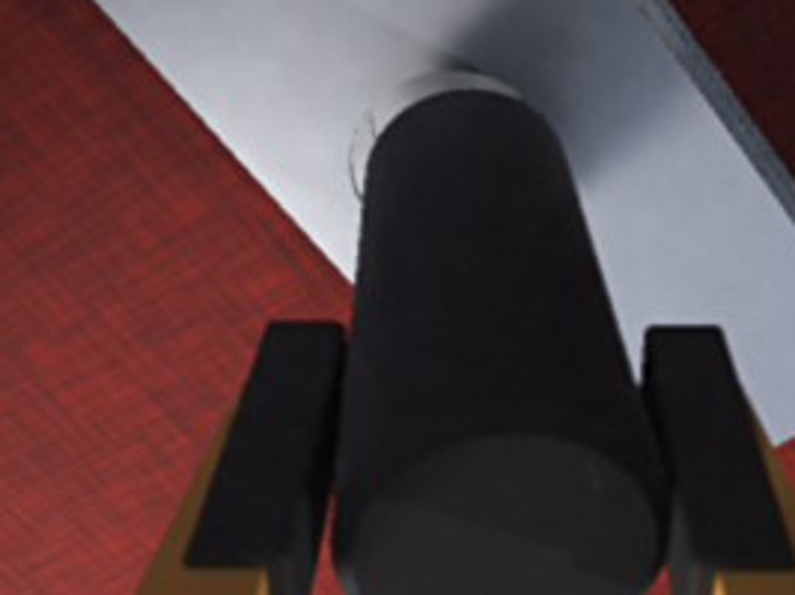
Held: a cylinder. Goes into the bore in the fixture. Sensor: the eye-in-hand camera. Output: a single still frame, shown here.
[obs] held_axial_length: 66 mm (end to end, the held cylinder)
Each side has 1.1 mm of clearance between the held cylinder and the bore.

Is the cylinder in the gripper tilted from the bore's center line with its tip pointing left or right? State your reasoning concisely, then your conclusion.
Tip at (466, 178)
50 mm back along its center line: (492, 423)
If it were straight, that would be at (411, 427)
The difference has a component of 77.4 px right
At about 11.11 px/mm, that's 77.4 / 11.11 = 7.0 mm
Its rear end leans asin(7.0 / 50) = 8° that way, so its tip points left
=> Left
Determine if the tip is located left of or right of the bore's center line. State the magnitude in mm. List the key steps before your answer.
Tip at (466, 178), bore at (455, 170)
Gap along the axis ≈ 3.6 mm
Pushed straight in, it lands at (469, 166)
Its miss has a component of 12.6 px right
Scale that way ≈ 7.37 px/mm
Offset = 12.6 / 7.37 = 1.7 mm
=> Right, 1.7 mm
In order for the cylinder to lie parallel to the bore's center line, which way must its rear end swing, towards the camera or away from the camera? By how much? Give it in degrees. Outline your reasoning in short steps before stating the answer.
Tip at (466, 178)
50 mm back along its center line: (492, 423)
If it were straight, that would be at (411, 427)
The difference has a component of 18.1 px towards the camera
At about 8.83 px/mm, that's 18.1 / 8.83 = 2.0 mm
Its rear end leans asin(2.0 / 50) = 2° that way, so its tip points away from the camera
=> Away, 2 deg
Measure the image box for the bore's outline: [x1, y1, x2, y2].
[349, 71, 562, 262]
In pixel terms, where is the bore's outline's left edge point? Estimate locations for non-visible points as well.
(350, 146)
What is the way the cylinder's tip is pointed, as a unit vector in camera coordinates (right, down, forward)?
[-0.09, -0.41, 0.91]
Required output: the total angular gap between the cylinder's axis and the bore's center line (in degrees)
8 deg
